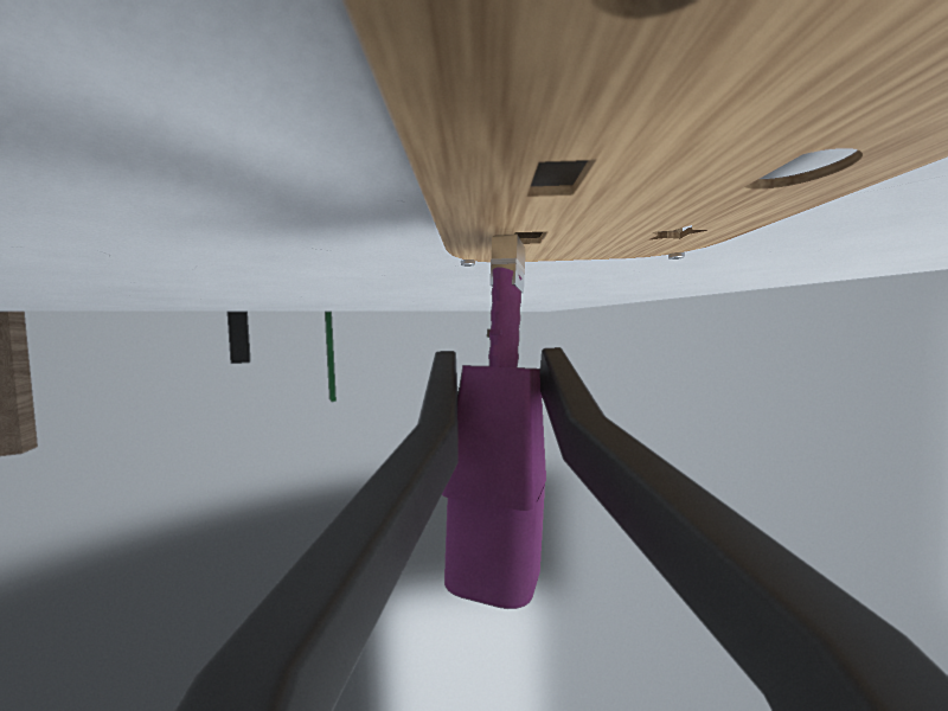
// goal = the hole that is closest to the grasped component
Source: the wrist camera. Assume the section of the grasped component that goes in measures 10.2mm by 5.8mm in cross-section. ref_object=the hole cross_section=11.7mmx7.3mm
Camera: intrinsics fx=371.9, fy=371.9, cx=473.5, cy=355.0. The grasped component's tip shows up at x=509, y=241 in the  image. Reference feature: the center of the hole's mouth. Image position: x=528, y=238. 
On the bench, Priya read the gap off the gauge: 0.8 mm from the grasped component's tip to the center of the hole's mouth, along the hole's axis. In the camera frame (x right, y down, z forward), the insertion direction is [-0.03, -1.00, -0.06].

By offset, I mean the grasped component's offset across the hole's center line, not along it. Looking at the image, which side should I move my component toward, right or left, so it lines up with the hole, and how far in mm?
Right, 4.4 mm

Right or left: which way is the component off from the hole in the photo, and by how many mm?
Left, 4.4 mm

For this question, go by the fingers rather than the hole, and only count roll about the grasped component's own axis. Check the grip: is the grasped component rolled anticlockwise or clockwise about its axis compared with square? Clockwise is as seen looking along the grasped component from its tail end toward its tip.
anticlockwise

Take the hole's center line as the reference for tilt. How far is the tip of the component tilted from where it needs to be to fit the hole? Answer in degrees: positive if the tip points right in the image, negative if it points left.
+4°

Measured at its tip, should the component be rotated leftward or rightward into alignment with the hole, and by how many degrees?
Leftward, 4°

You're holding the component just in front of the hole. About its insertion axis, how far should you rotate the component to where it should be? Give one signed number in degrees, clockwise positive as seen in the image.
+17°

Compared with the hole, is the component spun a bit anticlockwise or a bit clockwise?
anticlockwise

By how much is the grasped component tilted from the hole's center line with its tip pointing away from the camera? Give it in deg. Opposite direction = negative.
5

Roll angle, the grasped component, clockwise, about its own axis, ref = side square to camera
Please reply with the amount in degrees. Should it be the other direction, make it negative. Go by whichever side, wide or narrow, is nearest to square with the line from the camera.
-14

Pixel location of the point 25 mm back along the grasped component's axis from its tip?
x=504, y=346

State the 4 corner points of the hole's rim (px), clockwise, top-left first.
x=515, y=232, x=547, y=231, x=539, y=244, x=511, y=245

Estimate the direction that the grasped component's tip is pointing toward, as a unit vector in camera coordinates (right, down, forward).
[0.05, -1.00, 0.02]

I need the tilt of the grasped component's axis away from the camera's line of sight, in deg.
72 deg

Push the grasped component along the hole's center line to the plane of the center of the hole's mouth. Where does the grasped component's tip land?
x=509, y=238
